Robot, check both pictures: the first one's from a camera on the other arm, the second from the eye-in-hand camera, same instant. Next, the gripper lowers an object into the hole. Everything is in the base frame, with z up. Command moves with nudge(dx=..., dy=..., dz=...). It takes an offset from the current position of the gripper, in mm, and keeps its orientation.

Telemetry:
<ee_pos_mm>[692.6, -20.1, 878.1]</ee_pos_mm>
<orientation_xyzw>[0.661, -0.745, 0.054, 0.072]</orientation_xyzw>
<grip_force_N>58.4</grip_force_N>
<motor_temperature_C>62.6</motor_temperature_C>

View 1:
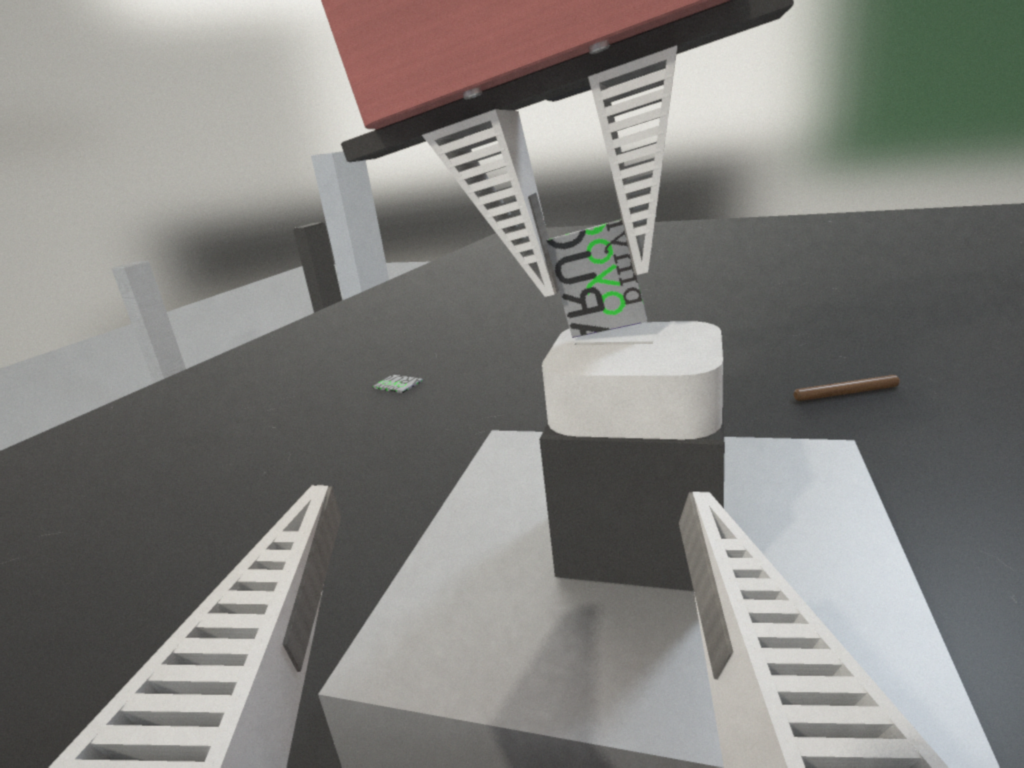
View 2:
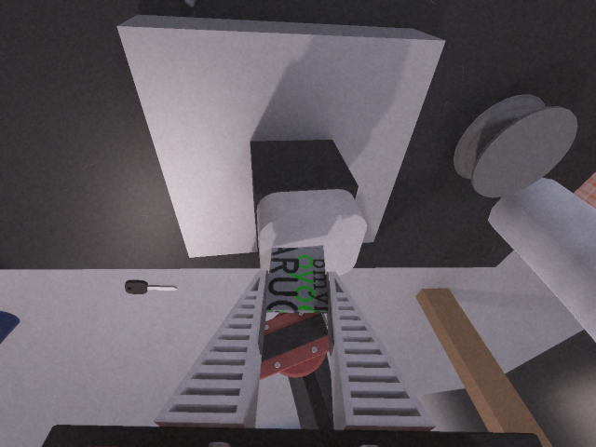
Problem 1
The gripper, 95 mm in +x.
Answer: nudge(dx=95.0, dy=0.0, dz=0.0)
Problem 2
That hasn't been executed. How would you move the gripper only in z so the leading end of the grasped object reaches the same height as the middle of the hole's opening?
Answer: nudge(dx=0.0, dy=0.0, dz=-3.3)
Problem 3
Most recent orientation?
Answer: [0.661, -0.745, 0.054, 0.072]
